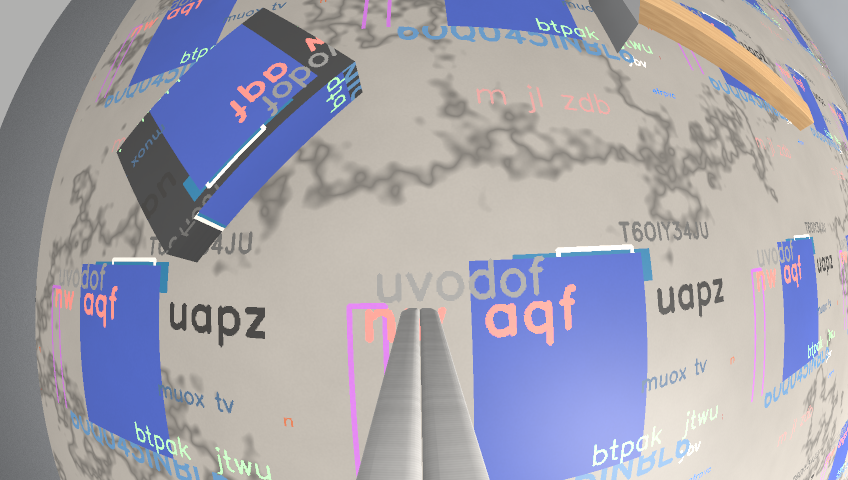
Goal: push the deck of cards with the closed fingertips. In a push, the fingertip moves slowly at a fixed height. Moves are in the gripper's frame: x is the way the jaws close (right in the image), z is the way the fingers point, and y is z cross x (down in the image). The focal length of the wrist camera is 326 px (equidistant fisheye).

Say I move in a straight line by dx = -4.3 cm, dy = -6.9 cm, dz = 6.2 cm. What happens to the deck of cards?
It slides, and turns counterclockwise by about 30° (seen from above).
